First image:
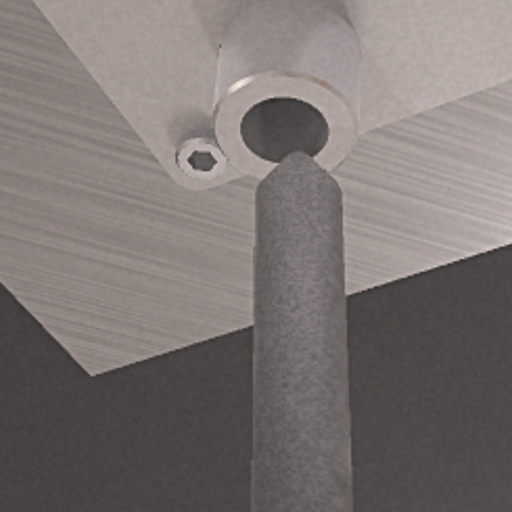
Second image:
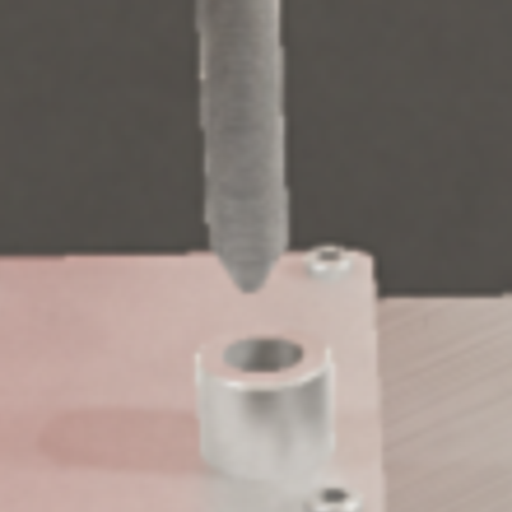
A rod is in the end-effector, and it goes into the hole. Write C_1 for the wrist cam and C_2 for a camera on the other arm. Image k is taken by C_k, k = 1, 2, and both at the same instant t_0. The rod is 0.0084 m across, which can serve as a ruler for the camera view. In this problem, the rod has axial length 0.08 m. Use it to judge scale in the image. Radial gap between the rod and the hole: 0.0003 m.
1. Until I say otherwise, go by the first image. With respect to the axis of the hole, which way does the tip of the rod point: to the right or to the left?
Left
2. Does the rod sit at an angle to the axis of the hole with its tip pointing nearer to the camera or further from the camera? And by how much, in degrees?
Further, 1 degree
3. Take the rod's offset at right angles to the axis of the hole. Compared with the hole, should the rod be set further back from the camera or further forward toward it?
Further back
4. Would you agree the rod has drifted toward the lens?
Yes
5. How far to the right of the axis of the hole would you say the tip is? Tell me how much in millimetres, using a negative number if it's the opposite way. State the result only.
1.6
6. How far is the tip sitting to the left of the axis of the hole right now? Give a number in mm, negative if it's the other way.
-1.6
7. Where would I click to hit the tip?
(297, 162)
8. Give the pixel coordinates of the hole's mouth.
(284, 131)
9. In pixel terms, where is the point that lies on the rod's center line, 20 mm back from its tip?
(299, 313)
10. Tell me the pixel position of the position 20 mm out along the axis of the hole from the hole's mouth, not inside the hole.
(273, 277)
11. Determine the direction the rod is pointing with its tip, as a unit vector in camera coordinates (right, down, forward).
[0.00, -0.80, 0.60]
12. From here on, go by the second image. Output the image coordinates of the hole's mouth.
(263, 354)
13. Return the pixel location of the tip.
(249, 288)
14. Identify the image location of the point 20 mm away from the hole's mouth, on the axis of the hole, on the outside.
(254, 180)
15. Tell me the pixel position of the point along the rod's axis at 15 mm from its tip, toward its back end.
(244, 153)
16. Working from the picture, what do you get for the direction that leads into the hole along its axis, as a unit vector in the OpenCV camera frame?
[0.00, 0.79, 0.61]
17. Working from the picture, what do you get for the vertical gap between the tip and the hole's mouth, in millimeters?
6.7 mm
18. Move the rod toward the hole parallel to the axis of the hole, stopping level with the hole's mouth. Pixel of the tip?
(252, 344)
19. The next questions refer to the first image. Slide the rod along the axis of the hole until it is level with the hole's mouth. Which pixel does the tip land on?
(301, 115)
